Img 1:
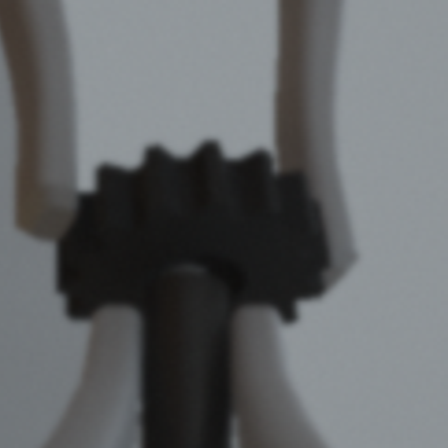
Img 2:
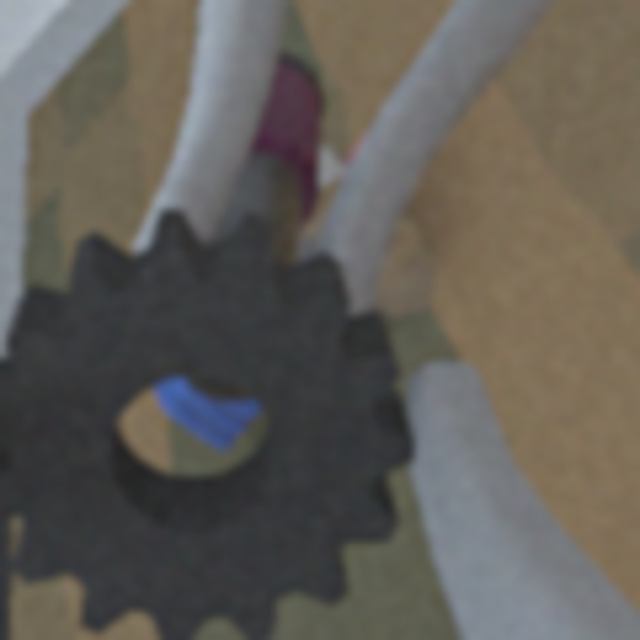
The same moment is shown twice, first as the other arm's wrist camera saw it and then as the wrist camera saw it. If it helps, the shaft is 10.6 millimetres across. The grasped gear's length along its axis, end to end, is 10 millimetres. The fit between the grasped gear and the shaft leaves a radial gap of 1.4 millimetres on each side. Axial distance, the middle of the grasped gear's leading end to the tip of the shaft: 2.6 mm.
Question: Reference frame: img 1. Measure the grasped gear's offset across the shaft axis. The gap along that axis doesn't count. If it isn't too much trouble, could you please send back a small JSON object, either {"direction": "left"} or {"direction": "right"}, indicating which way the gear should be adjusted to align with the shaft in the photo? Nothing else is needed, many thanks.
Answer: {"direction": "left"}
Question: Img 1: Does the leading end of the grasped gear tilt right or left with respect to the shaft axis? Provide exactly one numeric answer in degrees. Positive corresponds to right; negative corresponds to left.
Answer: 4
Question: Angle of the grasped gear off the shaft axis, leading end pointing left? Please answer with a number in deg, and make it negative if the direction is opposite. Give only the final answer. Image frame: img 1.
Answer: -4
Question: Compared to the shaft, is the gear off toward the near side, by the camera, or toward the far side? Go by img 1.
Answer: Toward the far side, 4.3 mm.
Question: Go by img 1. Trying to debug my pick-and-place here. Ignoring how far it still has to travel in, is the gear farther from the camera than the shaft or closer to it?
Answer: Farther
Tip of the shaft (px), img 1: (186, 282)
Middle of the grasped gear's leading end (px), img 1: (194, 284)
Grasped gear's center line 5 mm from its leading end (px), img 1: (191, 252)
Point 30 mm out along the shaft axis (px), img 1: (186, 108)
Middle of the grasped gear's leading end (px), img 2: (194, 404)
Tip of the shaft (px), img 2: (230, 356)
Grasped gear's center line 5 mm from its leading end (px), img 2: (194, 430)
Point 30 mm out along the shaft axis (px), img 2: (201, 527)
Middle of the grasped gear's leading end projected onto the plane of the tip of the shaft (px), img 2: (197, 391)
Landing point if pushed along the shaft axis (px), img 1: (194, 301)
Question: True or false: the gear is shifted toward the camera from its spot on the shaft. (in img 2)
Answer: False
